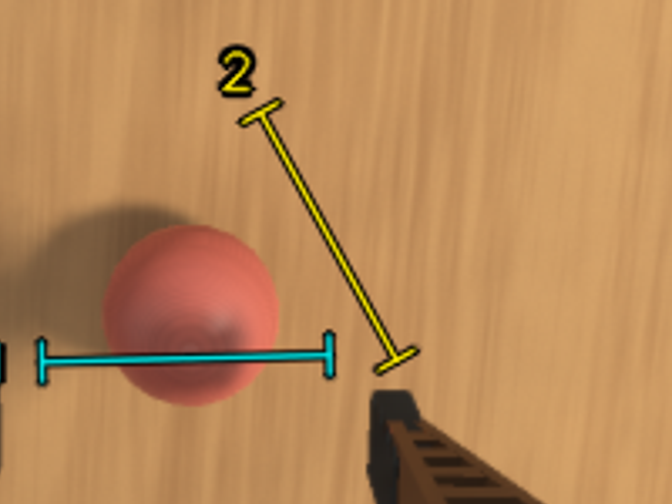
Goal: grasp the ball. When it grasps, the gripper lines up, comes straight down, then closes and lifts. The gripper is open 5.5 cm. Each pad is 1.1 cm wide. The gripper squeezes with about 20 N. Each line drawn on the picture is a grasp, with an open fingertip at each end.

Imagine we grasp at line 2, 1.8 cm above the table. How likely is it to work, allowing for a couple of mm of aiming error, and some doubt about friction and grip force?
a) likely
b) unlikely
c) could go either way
b
